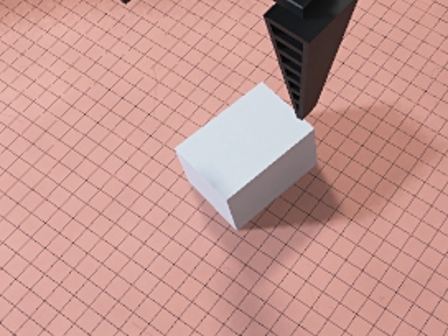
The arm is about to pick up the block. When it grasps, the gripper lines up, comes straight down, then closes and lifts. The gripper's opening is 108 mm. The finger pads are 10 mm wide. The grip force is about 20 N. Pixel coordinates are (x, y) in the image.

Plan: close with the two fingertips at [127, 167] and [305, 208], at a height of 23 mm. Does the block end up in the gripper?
No
